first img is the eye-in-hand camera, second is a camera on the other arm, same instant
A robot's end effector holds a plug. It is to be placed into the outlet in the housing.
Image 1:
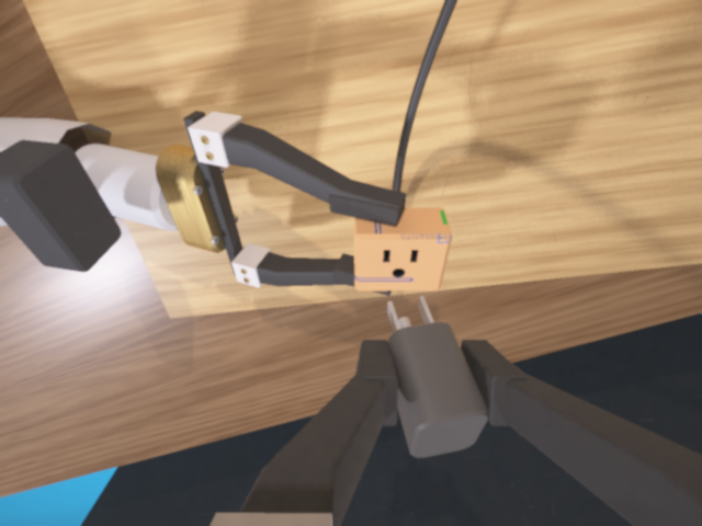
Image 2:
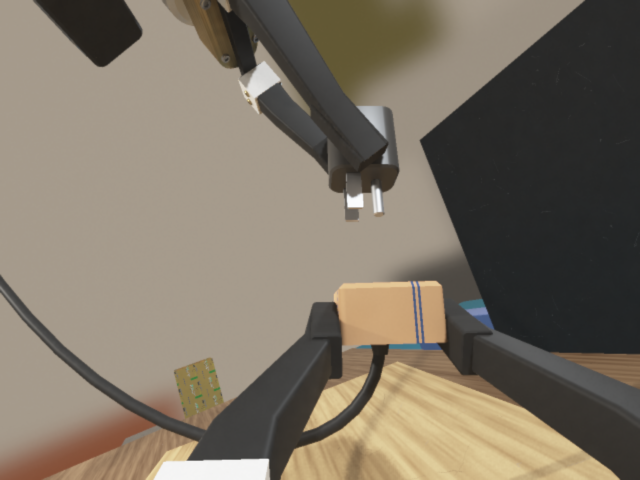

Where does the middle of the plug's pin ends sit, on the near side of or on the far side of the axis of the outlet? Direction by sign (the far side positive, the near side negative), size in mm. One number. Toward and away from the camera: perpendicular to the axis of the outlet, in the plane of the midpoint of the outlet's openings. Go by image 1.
-3
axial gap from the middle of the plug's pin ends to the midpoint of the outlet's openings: 31 mm
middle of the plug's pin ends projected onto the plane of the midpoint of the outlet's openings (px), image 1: x=397, y=259
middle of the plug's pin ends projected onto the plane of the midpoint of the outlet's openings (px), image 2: x=369, y=286
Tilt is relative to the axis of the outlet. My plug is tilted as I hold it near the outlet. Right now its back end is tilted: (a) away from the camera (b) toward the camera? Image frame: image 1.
a
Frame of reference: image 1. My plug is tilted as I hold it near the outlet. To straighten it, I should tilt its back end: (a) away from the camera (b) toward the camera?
b
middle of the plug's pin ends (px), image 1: x=404, y=311
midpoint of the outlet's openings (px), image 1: x=399, y=264
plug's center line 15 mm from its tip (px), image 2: x=363, y=185
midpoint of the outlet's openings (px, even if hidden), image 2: x=376, y=286
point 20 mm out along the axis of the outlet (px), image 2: x=373, y=239
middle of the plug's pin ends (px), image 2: x=365, y=215
